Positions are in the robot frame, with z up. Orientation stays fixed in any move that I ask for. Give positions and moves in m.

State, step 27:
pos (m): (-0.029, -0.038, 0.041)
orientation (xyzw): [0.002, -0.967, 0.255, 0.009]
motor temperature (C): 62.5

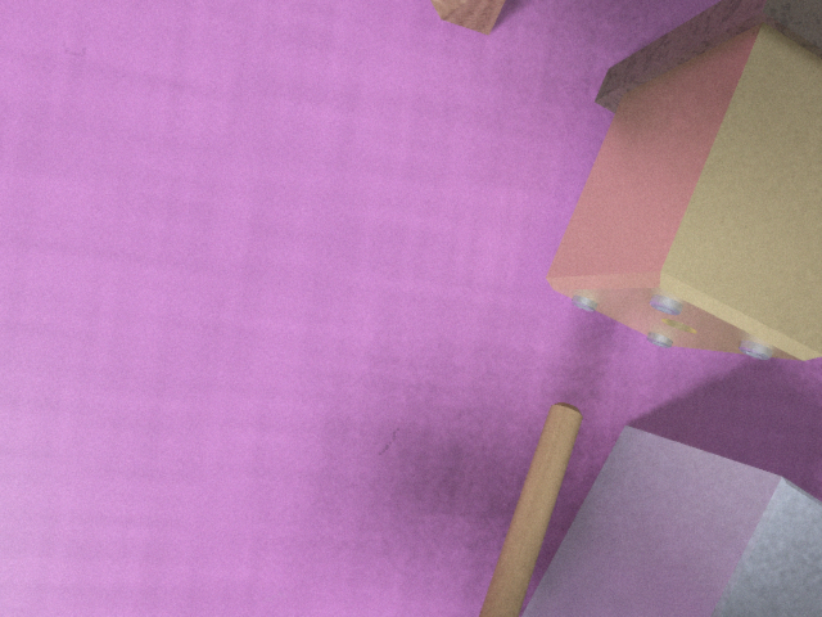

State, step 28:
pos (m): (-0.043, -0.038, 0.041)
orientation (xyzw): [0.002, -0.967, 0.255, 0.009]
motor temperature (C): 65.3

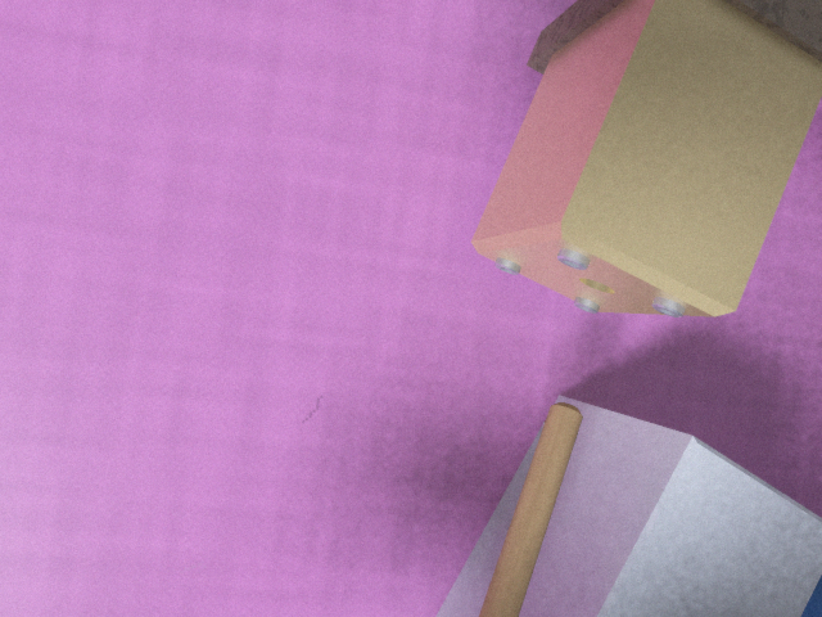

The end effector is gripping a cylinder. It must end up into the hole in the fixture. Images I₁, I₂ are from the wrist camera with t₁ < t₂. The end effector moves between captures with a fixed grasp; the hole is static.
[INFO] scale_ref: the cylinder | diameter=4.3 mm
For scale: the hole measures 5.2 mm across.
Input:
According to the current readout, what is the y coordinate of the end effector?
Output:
-0.038 m

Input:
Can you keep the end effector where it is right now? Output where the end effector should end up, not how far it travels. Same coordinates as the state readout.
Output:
(-0.043, -0.038, 0.041)

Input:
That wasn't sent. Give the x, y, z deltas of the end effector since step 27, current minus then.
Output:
(-0.014, 0.000, 0.000)
